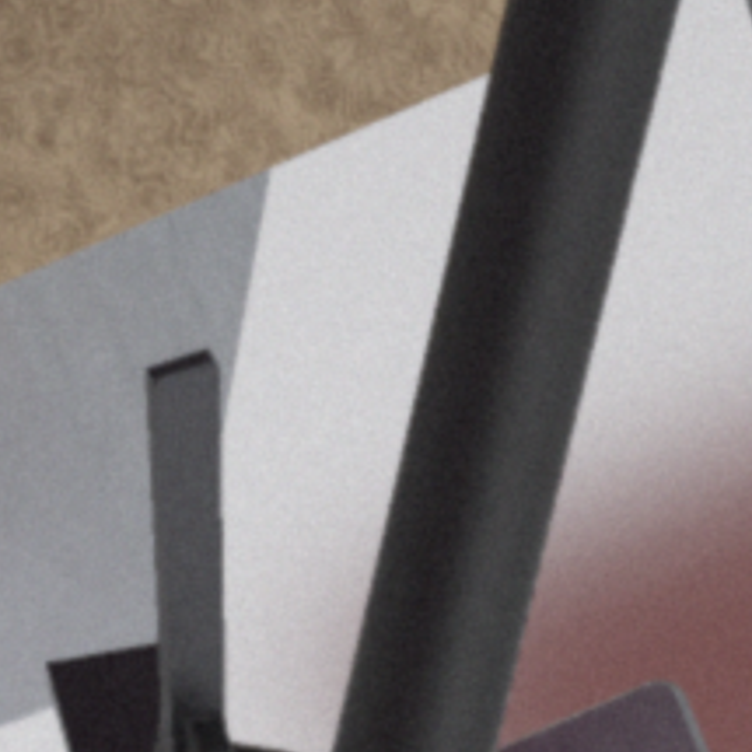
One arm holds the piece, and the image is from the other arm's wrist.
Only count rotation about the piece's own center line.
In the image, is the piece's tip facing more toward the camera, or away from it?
Toward
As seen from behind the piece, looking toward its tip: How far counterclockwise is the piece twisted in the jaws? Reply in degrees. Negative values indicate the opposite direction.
-11.2
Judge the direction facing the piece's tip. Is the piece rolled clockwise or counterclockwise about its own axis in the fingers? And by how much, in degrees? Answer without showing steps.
11.2° counterclockwise
